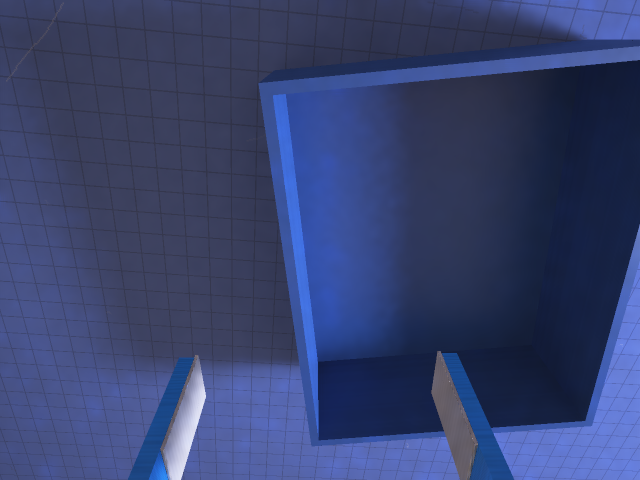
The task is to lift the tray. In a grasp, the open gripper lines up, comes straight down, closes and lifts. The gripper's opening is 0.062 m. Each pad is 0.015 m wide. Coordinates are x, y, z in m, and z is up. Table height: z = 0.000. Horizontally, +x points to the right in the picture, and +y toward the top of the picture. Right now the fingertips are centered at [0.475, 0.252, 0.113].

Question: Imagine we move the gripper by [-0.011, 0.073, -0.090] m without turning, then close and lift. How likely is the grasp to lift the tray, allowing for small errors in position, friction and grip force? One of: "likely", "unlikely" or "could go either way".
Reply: unlikely

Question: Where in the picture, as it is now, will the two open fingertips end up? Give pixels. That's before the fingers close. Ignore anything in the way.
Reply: [207, 60] and [368, 59]

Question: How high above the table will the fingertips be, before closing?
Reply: 0.023 m

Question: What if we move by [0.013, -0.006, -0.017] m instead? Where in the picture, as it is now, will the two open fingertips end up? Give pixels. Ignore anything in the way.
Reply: [261, 351] and [460, 348]

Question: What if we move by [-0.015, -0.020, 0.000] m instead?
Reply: [158, 428] and [373, 424]

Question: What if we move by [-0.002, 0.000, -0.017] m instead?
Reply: [210, 335] and [414, 332]
